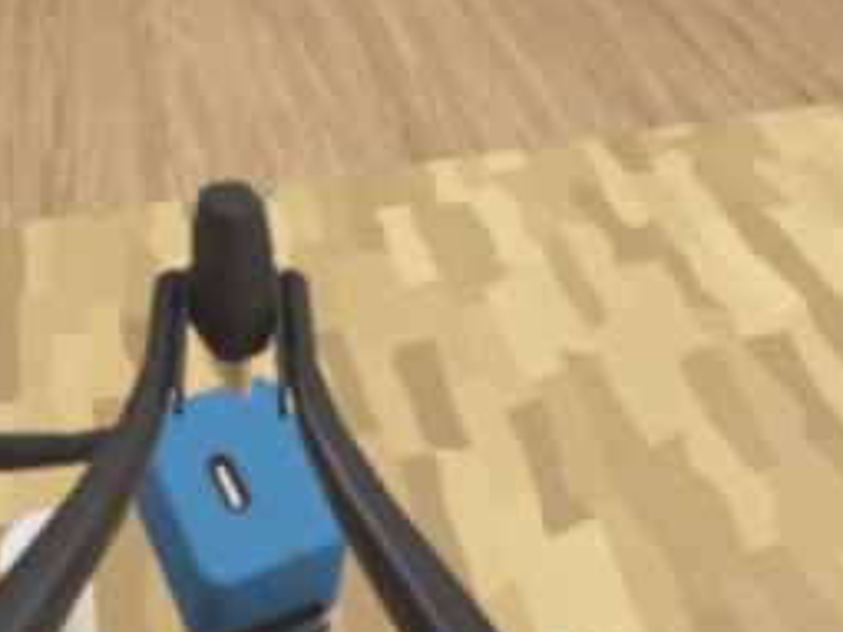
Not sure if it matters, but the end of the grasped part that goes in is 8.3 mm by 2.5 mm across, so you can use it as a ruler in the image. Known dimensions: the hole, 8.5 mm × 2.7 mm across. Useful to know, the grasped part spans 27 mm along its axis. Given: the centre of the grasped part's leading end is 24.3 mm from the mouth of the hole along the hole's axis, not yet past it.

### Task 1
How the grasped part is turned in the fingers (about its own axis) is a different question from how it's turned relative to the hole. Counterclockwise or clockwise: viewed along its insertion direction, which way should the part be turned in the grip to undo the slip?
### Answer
It should be turned clockwise in the grip.
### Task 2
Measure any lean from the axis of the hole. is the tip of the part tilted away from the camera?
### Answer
no
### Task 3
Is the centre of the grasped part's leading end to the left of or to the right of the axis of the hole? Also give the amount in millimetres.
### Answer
left, 0.9 mm
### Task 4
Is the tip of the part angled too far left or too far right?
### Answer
Too far right
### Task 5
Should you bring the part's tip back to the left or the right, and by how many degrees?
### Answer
The left, 3.7°
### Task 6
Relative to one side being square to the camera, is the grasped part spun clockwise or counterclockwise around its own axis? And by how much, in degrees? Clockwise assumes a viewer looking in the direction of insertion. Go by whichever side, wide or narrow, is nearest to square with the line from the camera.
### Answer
counterclockwise, 25.7°
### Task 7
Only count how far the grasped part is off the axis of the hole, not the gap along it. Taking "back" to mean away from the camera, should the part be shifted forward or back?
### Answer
back
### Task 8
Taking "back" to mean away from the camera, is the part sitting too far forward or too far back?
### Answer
too far forward
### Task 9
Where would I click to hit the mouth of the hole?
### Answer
[228, 482]
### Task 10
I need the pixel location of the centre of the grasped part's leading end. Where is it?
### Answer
[230, 380]
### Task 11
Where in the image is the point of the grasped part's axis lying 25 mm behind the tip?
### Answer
[232, 211]
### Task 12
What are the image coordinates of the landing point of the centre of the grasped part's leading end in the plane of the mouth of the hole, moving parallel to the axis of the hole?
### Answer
[221, 497]
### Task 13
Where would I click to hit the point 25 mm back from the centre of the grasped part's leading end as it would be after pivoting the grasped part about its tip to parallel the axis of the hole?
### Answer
[242, 235]
